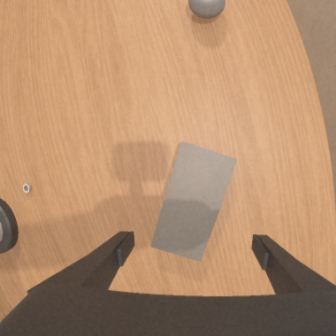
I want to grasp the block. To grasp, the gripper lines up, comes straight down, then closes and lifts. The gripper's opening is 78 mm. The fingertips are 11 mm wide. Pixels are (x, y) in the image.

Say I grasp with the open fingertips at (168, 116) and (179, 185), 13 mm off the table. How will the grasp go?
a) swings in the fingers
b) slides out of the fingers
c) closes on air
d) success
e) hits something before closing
e
